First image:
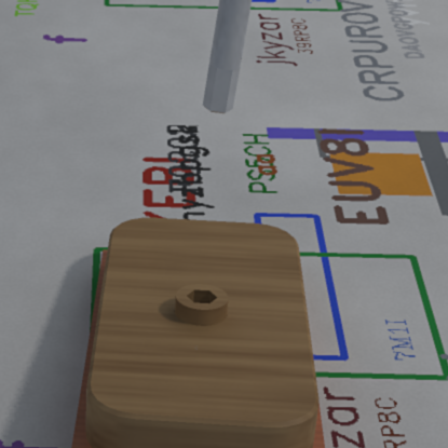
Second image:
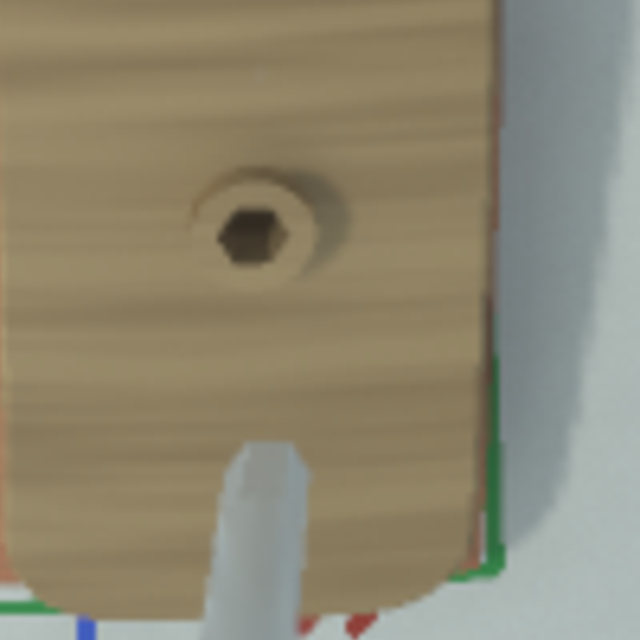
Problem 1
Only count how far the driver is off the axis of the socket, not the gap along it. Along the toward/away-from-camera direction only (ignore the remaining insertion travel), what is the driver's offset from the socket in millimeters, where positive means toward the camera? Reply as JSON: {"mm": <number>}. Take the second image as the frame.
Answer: {"mm": -0.8}
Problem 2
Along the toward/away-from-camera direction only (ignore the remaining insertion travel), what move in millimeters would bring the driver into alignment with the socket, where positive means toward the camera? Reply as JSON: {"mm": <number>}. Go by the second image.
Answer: {"mm": 0.8}
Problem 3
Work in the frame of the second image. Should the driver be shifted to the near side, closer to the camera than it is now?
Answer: Yes
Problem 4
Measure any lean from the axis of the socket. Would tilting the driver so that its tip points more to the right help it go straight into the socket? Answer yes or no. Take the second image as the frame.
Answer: no
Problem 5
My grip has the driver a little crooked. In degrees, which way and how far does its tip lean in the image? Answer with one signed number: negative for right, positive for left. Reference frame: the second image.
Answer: -5°
